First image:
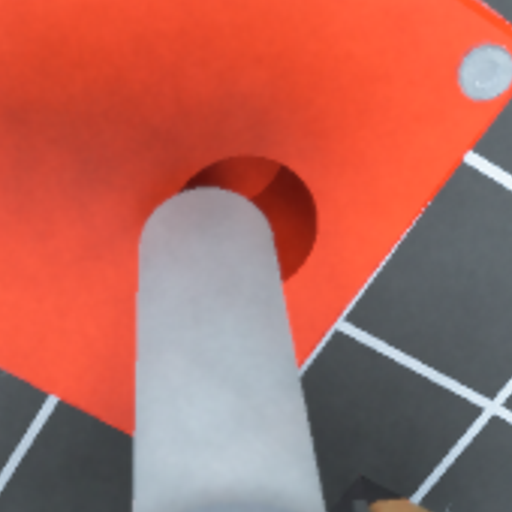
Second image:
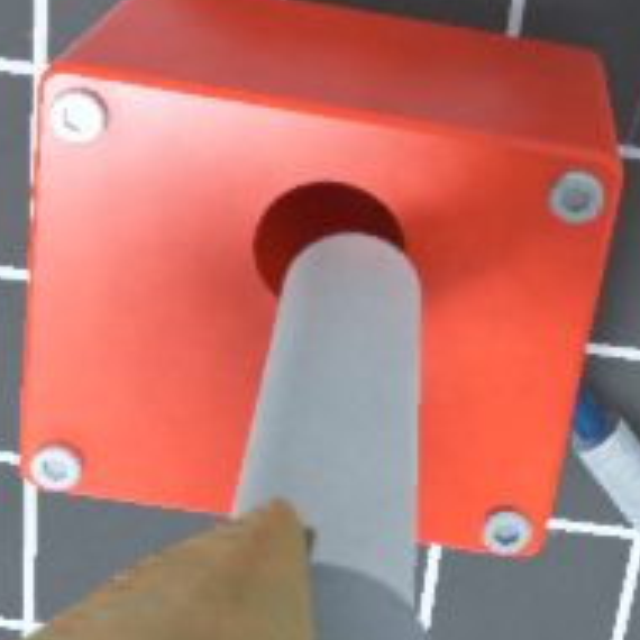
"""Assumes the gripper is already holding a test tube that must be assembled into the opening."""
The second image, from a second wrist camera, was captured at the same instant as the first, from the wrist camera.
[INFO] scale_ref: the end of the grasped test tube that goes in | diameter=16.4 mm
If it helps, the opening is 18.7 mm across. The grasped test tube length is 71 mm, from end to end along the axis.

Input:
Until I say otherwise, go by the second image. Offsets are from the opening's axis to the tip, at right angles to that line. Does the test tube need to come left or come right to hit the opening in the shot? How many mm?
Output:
Left, 4.0 mm
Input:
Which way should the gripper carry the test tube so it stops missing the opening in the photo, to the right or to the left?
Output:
It should carry it to the left.
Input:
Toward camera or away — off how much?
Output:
2.9 mm away from the camera.
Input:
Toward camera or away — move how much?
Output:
2.9 mm toward the camera.
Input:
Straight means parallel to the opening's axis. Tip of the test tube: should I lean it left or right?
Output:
Right.
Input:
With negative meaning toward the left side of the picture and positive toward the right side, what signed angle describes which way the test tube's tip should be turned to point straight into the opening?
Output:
+3°
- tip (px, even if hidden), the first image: (205, 247)
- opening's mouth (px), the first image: (243, 228)
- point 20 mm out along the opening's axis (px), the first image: (261, 298)
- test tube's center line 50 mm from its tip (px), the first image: (227, 501)
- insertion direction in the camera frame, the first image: [-0.03, -0.51, 0.86]
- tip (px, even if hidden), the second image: (352, 291)
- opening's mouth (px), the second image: (330, 251)
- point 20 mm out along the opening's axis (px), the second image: (305, 330)
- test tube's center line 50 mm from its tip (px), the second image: (319, 560)
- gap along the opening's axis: 3.0 mm
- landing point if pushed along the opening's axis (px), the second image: (355, 281)
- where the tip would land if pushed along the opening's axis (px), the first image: (204, 237)
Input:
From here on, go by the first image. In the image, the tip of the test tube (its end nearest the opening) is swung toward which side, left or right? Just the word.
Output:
right
